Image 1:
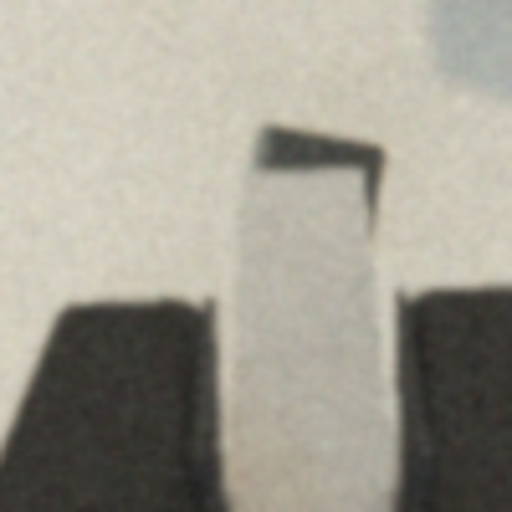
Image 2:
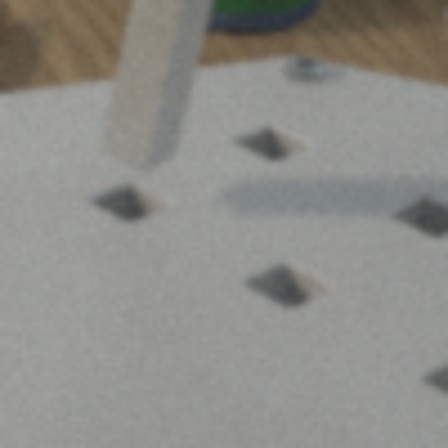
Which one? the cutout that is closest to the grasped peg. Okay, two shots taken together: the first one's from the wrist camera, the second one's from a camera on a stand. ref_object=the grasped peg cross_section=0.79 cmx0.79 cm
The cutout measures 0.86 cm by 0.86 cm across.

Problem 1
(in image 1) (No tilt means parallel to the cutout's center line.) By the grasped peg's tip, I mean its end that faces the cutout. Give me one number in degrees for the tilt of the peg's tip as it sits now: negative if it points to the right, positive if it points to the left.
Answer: +8°
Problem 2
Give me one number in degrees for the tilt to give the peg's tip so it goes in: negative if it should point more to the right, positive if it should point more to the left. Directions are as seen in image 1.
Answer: -8°
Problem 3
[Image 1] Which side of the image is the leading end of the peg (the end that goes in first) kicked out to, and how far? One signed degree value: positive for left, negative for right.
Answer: 8°
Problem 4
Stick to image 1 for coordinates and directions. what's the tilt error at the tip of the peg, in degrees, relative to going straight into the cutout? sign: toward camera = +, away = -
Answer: -5°
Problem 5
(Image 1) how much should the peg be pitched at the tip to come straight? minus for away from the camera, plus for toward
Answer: +5°
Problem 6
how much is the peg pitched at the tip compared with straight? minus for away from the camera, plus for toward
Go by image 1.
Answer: -5°
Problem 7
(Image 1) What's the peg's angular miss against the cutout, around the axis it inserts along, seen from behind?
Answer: 10 degrees counterclockwise
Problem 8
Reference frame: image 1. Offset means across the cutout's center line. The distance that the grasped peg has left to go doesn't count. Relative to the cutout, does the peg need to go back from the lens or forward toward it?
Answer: Back from the lens, 1 mm.
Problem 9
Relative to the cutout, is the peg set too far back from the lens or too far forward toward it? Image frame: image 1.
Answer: Too far forward toward the lens, 1 mm.
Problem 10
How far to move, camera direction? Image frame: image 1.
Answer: 1 mm away from the camera.
